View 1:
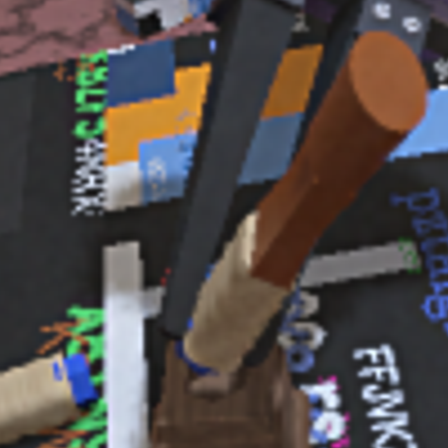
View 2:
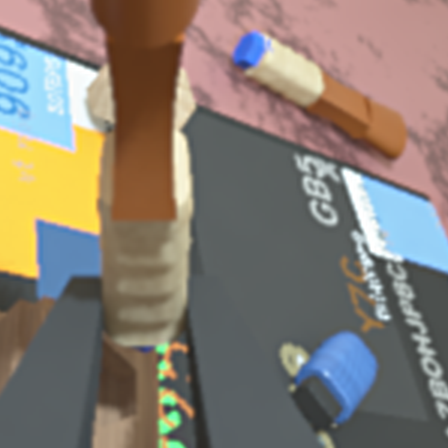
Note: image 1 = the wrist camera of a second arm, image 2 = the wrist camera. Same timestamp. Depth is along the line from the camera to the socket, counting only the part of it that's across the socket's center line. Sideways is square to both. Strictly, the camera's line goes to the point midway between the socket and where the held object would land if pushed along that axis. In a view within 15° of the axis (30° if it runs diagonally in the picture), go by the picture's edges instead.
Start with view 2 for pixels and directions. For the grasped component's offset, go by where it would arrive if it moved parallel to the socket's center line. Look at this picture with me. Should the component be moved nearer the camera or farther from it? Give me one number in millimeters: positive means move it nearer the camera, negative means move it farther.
+4.3 mm
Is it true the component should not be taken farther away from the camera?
Yes
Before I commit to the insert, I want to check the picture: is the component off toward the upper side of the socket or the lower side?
It's off toward the upper side in the picture.
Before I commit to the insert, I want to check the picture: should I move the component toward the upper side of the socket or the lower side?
Move it toward the lower side in the picture.
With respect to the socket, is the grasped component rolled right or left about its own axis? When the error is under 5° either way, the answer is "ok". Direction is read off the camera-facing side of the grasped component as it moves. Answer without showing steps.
ok
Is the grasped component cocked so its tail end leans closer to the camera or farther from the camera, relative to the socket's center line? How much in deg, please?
closer, 21°
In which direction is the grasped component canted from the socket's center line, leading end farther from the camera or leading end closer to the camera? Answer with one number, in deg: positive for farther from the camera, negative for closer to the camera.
21
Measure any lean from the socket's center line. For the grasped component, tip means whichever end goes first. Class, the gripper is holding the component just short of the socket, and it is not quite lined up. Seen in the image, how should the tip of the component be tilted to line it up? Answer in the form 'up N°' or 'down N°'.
up 27°
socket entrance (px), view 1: x=215, y=375
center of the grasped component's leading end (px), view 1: x=203, y=351
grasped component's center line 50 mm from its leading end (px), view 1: x=301, y=204
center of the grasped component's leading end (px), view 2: x=144, y=318
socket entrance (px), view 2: x=102, y=381
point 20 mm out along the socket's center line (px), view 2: x=164, y=334
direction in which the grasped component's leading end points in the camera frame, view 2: [0.00, 0.72, 0.70]
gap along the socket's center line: 14.1 mm
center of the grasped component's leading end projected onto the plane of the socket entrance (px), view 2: x=102, y=351
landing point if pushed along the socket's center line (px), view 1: x=214, y=394
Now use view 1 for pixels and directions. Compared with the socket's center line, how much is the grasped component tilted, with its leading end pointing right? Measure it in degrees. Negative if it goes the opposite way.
-31
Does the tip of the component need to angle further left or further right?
Further right
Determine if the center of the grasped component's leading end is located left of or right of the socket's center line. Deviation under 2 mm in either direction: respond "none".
none
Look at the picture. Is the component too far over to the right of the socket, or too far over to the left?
left
